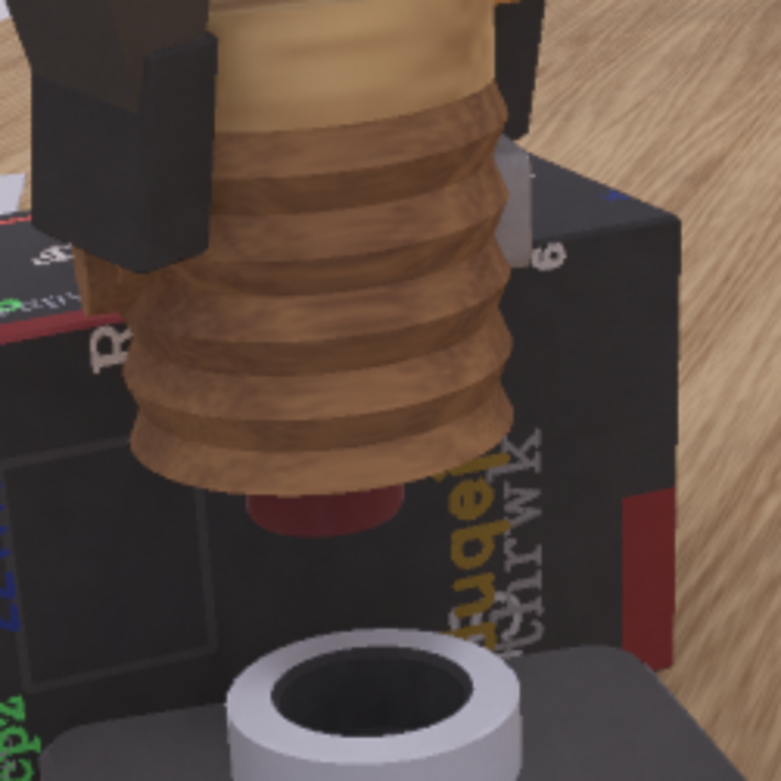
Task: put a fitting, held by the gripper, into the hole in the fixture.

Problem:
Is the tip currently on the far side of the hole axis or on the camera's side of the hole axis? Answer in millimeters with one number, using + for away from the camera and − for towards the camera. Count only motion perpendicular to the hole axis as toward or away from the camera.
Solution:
13.6
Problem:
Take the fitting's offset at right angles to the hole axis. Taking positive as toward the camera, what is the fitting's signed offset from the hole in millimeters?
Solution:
-13.6 mm
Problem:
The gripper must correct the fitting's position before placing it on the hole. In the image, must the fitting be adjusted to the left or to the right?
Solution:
To the right
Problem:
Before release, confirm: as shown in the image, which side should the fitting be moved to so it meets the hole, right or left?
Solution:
Right
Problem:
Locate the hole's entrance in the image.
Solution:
(371, 689)
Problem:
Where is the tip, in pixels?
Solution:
(325, 507)
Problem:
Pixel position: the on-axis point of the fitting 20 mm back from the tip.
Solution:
(313, 318)
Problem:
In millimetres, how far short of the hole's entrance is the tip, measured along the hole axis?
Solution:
14.4 mm
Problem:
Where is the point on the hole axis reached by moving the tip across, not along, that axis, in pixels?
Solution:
(364, 557)
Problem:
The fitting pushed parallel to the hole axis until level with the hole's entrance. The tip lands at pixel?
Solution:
(333, 634)
